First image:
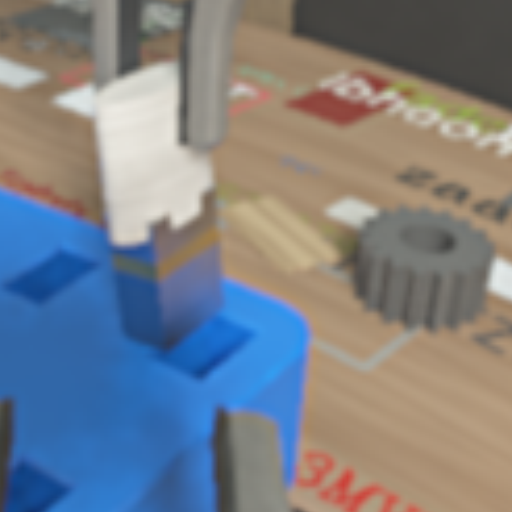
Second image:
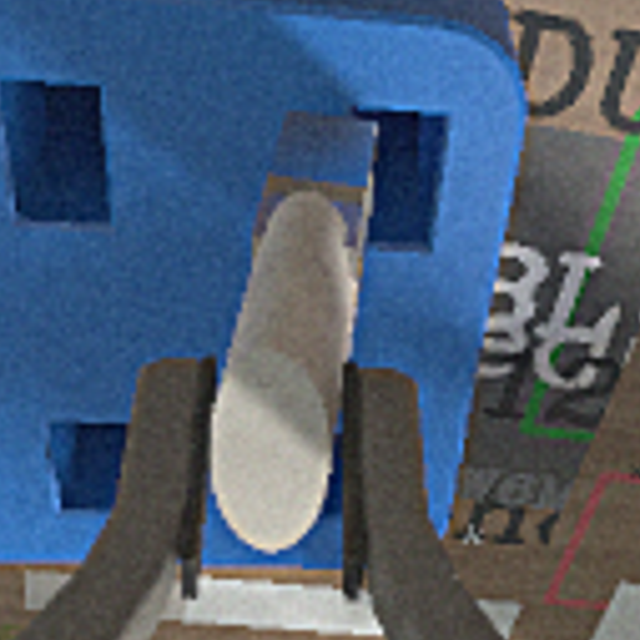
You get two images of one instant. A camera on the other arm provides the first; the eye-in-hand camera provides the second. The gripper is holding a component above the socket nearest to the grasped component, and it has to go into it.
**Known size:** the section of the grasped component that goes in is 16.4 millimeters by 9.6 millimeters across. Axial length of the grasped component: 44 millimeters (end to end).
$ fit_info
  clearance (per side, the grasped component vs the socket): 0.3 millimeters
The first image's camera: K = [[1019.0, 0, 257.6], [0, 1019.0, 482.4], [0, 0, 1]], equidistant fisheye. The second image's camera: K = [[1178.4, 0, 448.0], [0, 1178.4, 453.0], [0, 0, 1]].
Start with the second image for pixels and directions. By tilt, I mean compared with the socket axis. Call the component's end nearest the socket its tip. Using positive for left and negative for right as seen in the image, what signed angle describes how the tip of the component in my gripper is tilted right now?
-7°
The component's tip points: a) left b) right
b
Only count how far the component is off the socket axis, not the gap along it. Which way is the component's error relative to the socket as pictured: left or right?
Left
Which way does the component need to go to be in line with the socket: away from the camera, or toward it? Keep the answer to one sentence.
It needs to go away from the camera.
